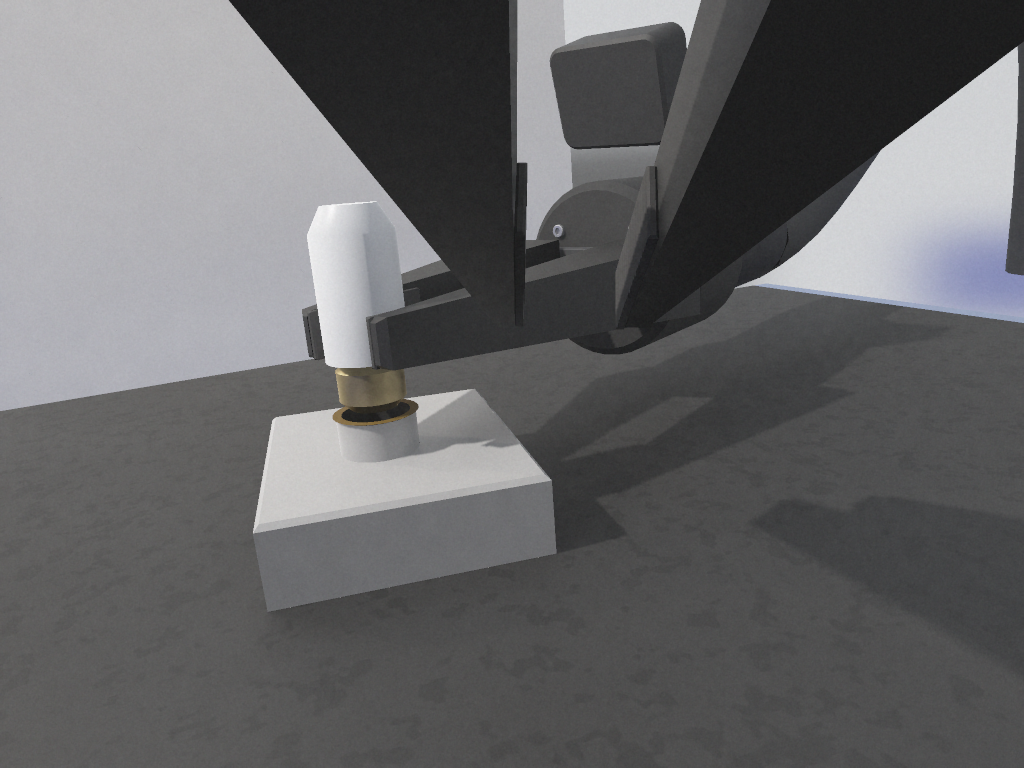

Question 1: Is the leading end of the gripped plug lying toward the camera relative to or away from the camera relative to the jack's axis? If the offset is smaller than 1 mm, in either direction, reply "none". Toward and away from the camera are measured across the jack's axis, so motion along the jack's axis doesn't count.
none

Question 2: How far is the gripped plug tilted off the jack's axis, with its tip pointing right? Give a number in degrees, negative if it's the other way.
0

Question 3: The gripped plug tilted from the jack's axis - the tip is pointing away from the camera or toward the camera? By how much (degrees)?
0°

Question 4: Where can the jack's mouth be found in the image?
[375, 411]

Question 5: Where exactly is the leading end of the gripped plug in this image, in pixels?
[374, 406]

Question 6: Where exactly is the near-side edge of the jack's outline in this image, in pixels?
[377, 421]

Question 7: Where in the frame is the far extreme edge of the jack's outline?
[374, 401]

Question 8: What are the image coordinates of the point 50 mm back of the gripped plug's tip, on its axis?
[350, 222]

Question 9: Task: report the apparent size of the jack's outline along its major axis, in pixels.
69 px

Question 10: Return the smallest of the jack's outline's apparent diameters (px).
20 px

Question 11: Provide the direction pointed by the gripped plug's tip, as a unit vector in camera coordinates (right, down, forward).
[0.07, 0.96, 0.28]

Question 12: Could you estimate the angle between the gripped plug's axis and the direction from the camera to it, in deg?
73°

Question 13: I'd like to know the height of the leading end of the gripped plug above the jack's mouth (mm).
1.6 mm

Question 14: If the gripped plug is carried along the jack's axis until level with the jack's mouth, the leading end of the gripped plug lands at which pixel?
[375, 411]

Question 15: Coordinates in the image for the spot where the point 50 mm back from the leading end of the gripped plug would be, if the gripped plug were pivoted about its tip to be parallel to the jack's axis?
[350, 222]
